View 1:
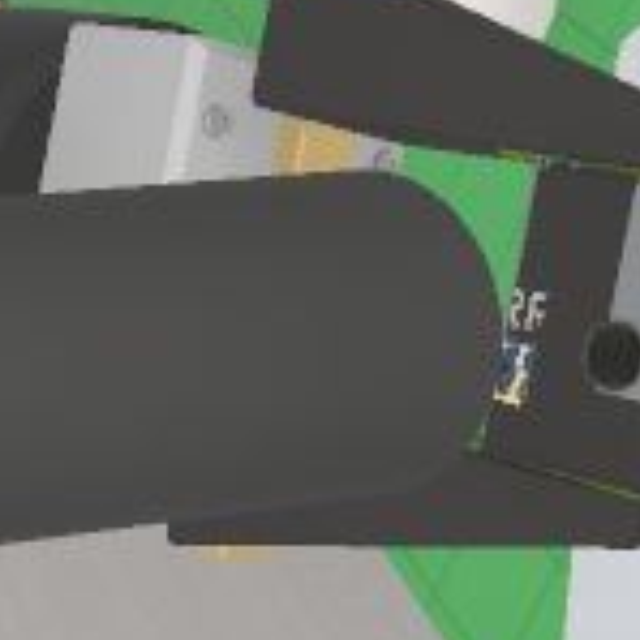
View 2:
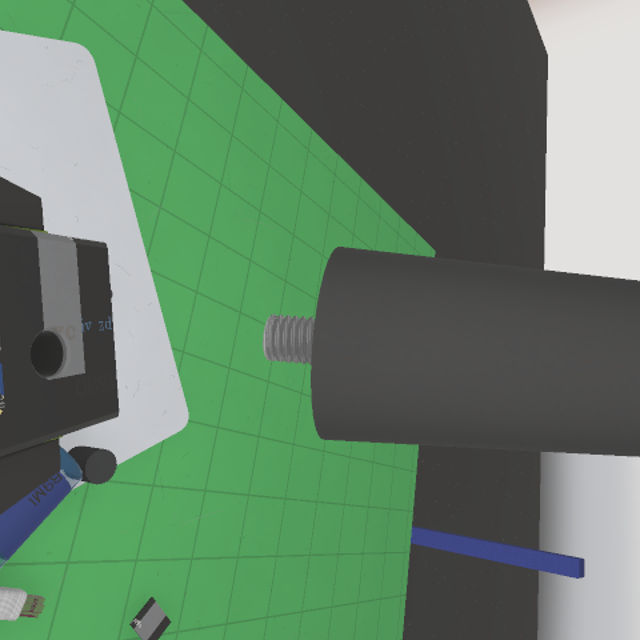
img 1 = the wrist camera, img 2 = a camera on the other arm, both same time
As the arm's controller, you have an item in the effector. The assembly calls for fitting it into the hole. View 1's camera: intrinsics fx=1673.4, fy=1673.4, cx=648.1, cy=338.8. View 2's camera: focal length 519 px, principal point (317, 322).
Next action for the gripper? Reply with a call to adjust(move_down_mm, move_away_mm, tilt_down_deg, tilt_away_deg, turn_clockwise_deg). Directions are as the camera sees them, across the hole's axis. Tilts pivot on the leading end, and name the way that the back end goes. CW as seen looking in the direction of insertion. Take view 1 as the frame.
adjust(0.9, 2.0, -7, 1, 0)
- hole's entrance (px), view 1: (611, 355)
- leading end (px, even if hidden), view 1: (428, 325)
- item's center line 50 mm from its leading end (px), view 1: (45, 365)
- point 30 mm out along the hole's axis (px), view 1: (478, 340)
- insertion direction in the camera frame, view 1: [0.46, 0.06, 0.89]
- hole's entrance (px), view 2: (51, 353)
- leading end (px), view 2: (270, 337)
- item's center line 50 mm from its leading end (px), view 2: (600, 365)
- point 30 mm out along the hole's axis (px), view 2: (198, 347)
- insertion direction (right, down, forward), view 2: [-0.96, 0.05, 0.27]
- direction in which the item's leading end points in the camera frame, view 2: [-0.97, -0.07, 0.23]
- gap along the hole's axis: 0.0423 m
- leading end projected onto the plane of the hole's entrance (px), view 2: (58, 346)
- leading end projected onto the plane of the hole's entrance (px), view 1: (626, 349)
